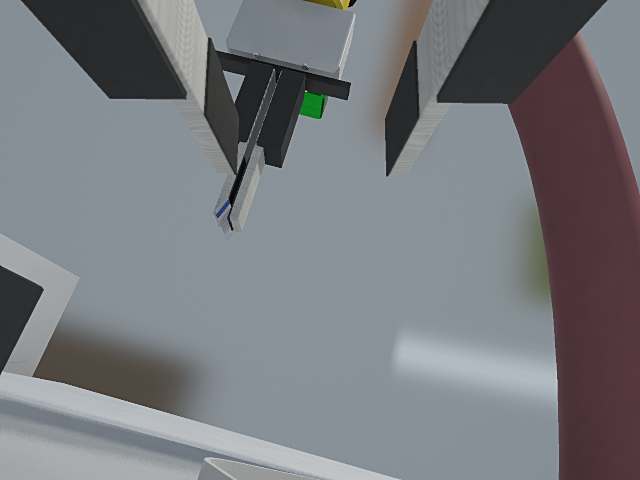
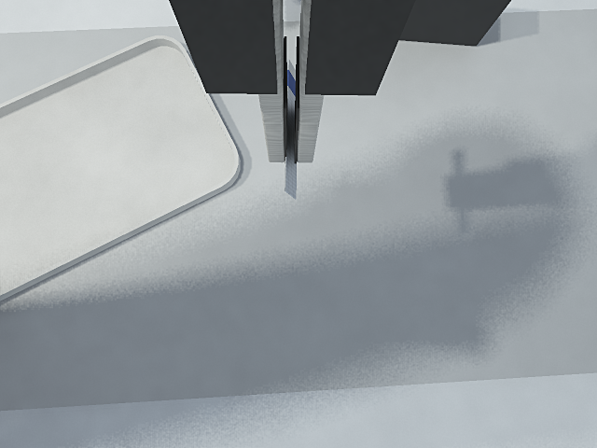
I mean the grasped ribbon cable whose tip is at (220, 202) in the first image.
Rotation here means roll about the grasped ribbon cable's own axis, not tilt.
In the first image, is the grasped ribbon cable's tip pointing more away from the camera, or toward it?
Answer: Toward
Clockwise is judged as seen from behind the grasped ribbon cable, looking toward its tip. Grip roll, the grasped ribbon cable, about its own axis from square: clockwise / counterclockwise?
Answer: Counterclockwise
